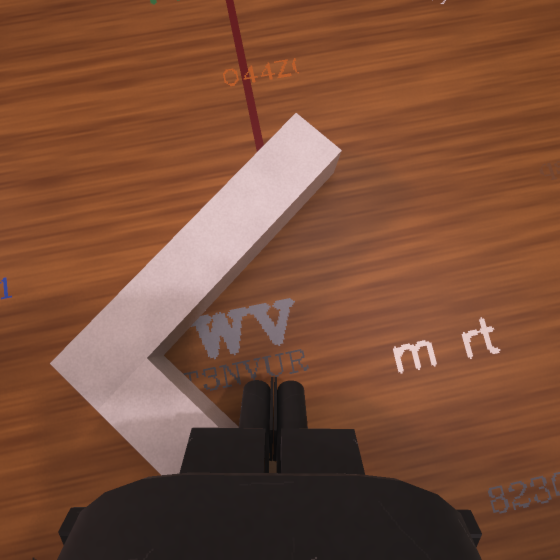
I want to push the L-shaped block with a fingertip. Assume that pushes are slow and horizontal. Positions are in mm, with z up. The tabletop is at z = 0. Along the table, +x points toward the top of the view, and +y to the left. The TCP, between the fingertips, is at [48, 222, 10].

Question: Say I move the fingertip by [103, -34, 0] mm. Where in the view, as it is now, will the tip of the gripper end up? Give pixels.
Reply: [362, 116]

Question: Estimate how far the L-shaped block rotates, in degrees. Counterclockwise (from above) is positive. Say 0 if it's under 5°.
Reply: 0

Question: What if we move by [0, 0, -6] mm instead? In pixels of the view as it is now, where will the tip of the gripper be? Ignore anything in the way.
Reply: [273, 389]

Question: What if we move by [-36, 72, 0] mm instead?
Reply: [51, 506]

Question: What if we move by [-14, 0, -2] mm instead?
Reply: [273, 431]
